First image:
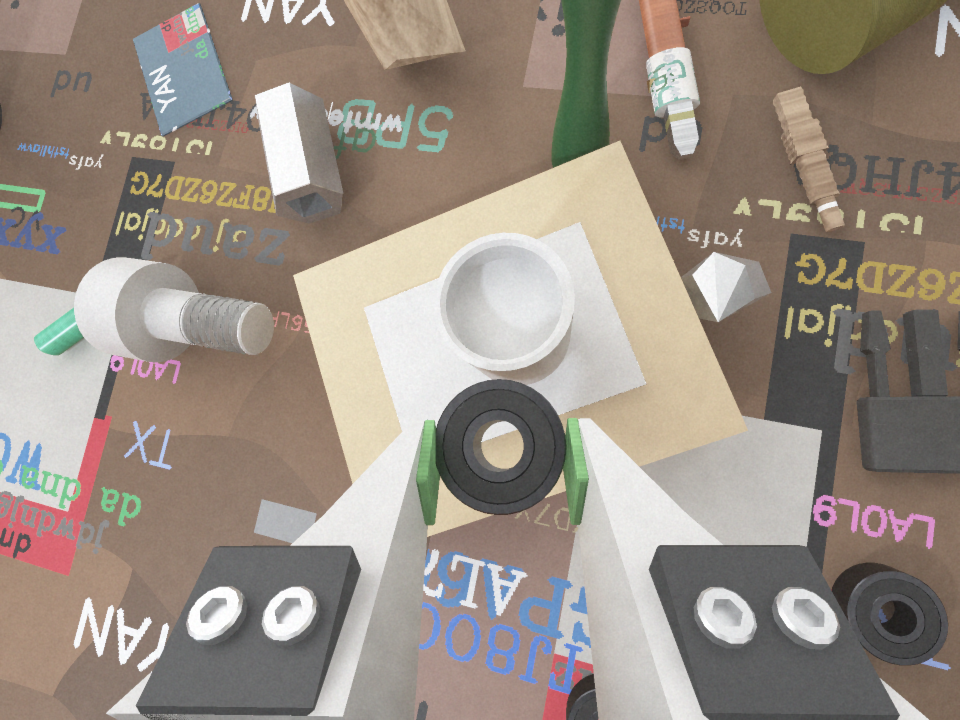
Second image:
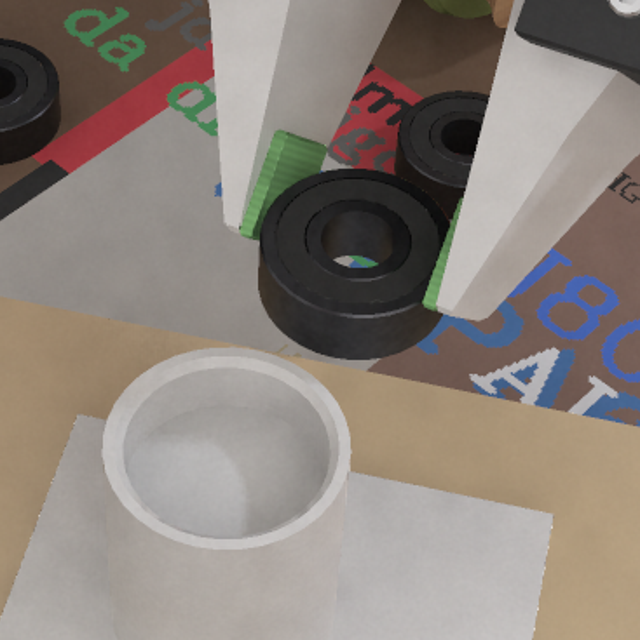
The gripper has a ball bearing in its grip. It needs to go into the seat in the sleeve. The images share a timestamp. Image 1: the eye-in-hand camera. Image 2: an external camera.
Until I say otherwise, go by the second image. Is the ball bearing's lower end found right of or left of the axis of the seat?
right
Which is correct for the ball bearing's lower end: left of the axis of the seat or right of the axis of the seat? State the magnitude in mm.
15.3 mm right
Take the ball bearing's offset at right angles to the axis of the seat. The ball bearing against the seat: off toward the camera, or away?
away
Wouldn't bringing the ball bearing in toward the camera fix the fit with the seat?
Yes
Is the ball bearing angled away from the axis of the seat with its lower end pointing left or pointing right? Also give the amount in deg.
0°
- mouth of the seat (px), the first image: [502, 300]
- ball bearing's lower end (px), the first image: [504, 444]
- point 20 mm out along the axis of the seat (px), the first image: [489, 271]
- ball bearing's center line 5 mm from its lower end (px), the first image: [501, 445]
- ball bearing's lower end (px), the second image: [353, 283]
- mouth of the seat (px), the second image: [226, 444]
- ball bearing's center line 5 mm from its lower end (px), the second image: [355, 260]
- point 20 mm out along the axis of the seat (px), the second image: [229, 346]
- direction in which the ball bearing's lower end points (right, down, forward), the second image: [-0.04, 0.65, 0.76]
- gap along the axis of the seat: 0.5 mm
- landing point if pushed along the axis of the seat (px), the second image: [353, 285]
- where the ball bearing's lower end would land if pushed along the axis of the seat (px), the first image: [504, 444]
